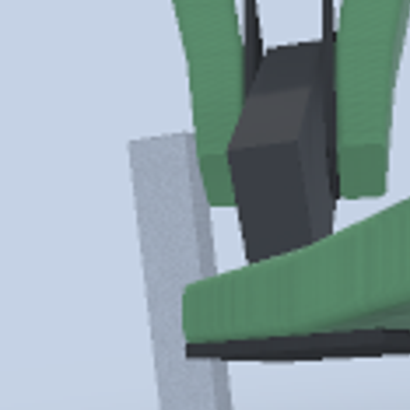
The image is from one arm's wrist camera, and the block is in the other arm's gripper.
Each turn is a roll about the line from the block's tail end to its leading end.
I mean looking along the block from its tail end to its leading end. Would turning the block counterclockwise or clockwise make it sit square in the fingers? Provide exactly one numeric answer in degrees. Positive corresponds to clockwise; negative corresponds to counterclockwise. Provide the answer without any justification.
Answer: -5
